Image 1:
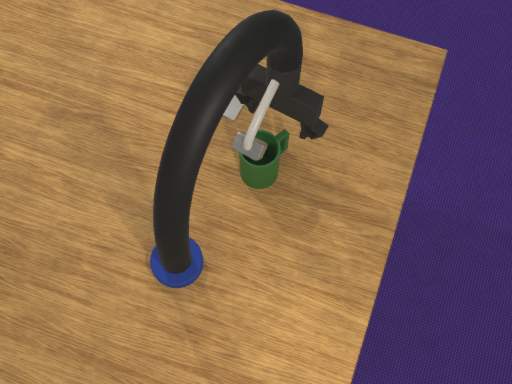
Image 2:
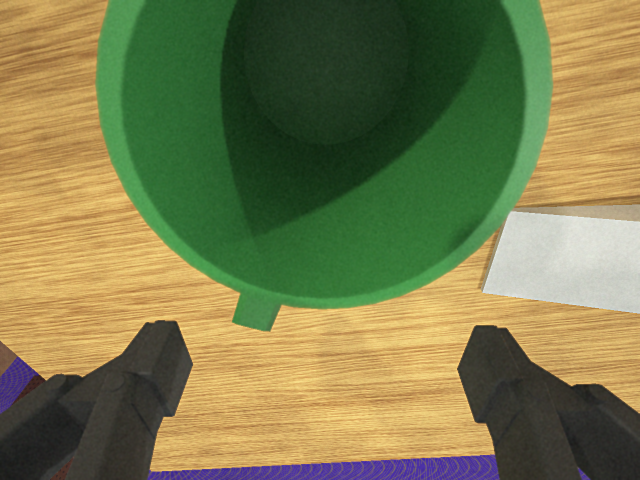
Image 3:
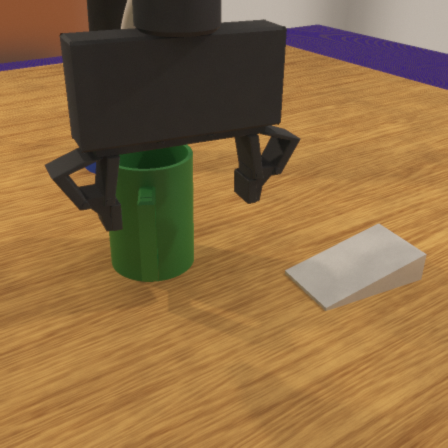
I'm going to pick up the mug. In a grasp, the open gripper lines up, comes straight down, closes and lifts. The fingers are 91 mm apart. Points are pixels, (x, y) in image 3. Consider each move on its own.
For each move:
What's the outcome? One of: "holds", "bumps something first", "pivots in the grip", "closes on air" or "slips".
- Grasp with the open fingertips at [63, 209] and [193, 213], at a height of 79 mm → holds
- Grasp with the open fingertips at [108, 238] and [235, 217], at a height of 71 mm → closes on air
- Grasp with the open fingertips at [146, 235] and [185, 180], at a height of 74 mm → bumps something first
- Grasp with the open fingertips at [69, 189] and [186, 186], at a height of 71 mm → bumps something first
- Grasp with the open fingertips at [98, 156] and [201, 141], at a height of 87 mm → slips
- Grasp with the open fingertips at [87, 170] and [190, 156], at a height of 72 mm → slips
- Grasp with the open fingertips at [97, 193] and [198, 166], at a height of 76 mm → holds
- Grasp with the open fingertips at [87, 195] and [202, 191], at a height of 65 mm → holds
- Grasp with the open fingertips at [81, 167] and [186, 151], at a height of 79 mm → slips
